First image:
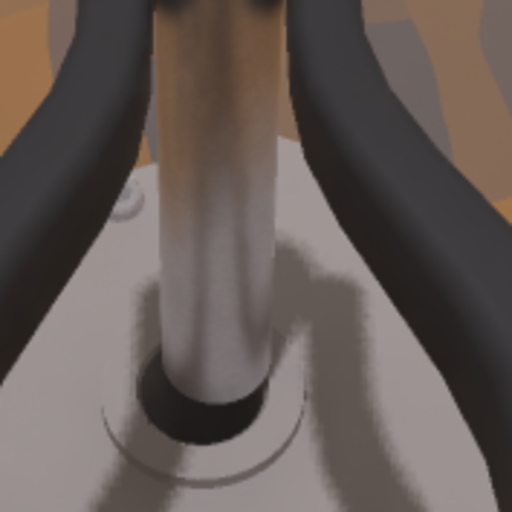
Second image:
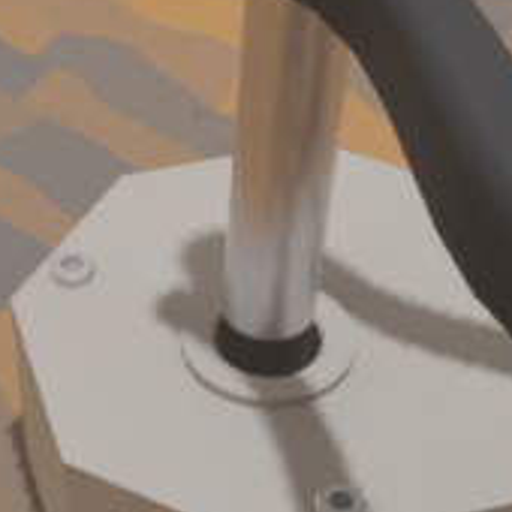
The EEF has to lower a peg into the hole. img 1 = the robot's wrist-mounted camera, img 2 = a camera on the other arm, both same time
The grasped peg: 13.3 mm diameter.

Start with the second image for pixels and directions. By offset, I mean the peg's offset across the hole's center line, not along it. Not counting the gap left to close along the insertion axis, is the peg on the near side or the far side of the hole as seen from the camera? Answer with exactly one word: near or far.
far

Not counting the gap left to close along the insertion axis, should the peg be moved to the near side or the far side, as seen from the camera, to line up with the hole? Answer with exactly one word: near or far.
near
